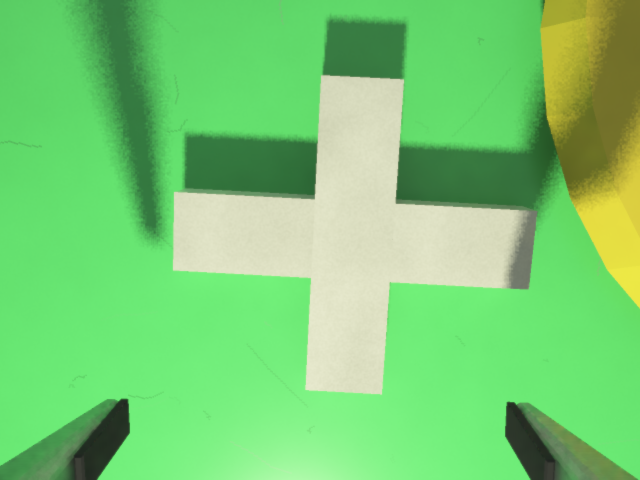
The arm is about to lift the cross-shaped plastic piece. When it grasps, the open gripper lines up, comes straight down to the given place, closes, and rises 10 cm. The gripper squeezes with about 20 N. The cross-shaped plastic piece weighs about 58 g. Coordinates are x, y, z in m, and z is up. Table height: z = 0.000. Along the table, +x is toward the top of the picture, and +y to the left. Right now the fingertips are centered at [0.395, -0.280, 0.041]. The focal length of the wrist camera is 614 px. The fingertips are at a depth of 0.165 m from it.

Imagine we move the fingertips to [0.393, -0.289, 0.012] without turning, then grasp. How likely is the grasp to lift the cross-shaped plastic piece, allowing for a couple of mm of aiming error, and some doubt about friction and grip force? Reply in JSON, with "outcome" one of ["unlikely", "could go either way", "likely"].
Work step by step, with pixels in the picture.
Open fingertips: [191, 381] and [510, 383]
Their height above the table: 0.012 m
Way in: clear.
The fingers overlap it by 0.003 m from their tips.
Width at the pads: 0.023 m
Once gripped, the pads press on it head-on.
Weight: about 58 g
Center of mass: [351, 237], 0.045 m horizontally from the middle of where it's gripped
The pads can hold that.
Answer: {"outcome": "likely"}

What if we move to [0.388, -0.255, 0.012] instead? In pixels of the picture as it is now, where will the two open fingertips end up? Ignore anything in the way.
[85, 396] and [401, 398]

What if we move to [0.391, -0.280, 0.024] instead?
[149, 401] and [488, 404]

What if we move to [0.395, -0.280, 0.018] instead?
[154, 382] and [484, 385]

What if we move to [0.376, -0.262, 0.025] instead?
[91, 449] and [426, 453]

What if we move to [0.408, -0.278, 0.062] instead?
[90, 403] and [524, 407]
